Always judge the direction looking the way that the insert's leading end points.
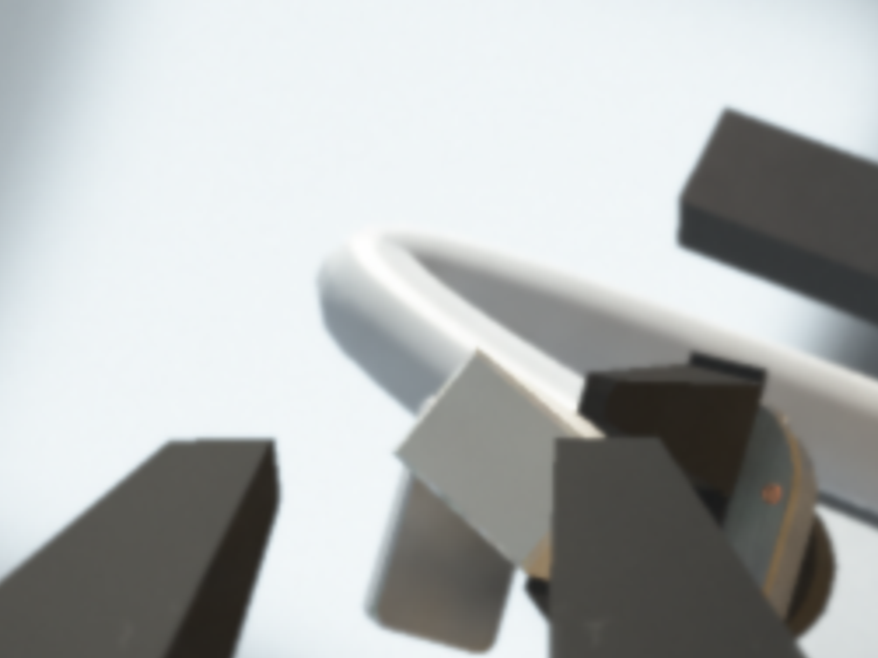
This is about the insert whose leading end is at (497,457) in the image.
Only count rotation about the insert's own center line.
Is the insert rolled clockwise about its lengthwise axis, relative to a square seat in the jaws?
no
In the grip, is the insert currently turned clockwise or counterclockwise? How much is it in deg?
24.2° counterclockwise
